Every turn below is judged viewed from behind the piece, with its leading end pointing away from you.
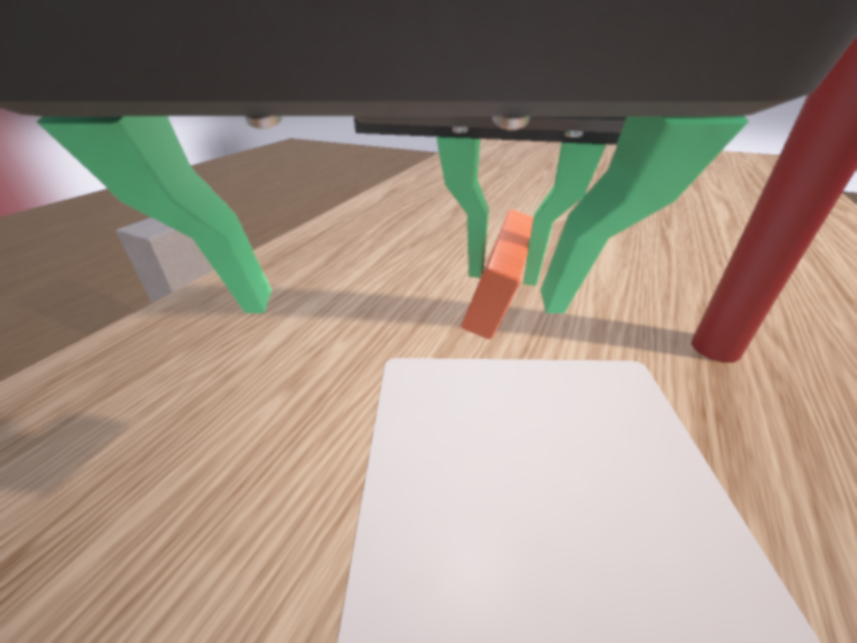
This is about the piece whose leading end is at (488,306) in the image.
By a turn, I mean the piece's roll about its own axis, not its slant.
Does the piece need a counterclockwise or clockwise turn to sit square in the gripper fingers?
Clockwise
